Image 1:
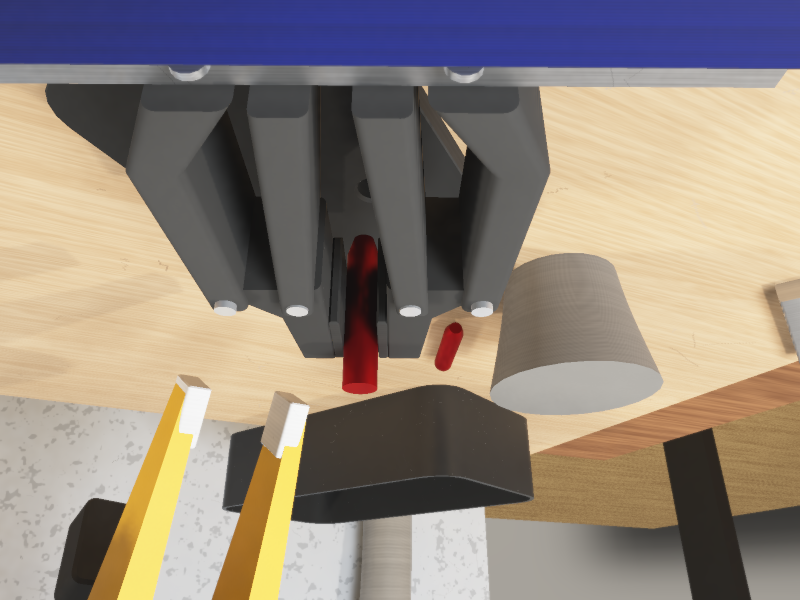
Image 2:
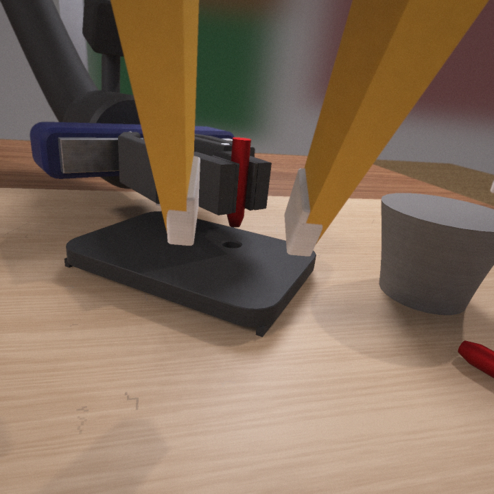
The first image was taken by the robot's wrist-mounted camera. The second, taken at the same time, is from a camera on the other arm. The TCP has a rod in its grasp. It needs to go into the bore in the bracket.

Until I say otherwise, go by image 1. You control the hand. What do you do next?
Move the rod 3 mm right and 6 mm towards the camera. Then guide it straight in.
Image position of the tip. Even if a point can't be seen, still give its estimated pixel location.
(364, 239)
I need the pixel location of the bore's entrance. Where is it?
(375, 190)
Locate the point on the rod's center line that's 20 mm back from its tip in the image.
(362, 304)
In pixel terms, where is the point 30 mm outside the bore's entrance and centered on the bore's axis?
(373, 286)
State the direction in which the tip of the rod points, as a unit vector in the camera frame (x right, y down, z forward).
[0.00, -0.89, 0.45]
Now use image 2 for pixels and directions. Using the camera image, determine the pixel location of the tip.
(234, 225)
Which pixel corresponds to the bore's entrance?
(231, 243)
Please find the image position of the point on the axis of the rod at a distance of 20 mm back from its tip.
(237, 187)
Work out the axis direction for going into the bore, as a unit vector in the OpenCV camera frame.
[-0.09, 0.92, 0.38]
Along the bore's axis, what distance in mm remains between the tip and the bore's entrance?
13 mm
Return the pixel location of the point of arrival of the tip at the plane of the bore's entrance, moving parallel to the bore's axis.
(232, 248)
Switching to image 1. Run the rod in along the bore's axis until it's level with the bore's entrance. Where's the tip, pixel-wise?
(365, 202)
